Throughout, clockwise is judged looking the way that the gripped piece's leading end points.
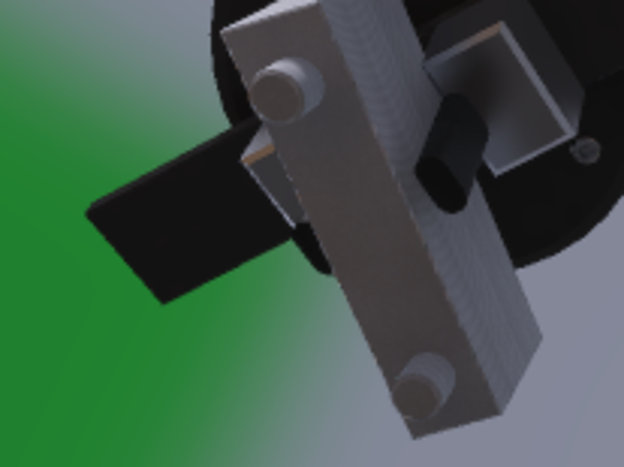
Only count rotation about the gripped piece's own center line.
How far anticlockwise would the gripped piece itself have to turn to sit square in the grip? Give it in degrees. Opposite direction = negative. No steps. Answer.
-10
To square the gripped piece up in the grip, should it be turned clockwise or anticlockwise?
Clockwise
